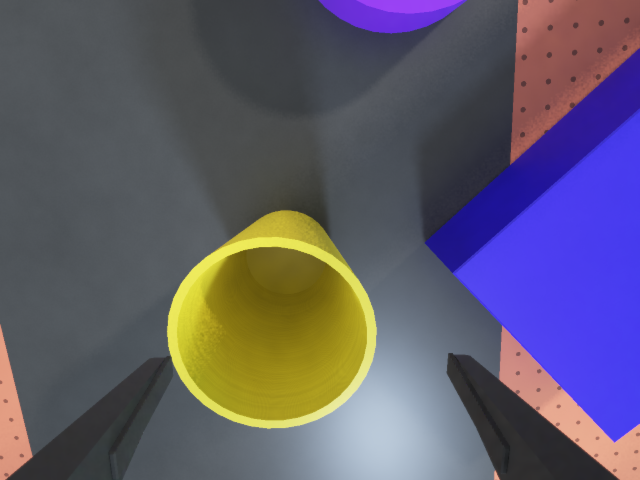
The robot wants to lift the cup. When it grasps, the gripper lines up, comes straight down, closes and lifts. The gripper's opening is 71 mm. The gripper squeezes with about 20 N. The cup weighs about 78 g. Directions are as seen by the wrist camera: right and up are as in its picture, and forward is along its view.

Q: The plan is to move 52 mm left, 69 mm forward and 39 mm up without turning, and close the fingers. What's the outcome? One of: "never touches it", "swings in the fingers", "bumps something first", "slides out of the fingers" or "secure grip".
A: bumps something first

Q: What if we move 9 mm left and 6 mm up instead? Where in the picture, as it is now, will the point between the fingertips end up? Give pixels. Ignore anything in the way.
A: (276, 342)

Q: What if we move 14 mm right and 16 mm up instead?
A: (365, 303)

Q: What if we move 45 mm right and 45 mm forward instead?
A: (440, 330)

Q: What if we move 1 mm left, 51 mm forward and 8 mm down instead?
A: (309, 348)

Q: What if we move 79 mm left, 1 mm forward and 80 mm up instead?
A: (9, 56)

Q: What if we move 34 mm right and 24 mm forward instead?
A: (422, 343)
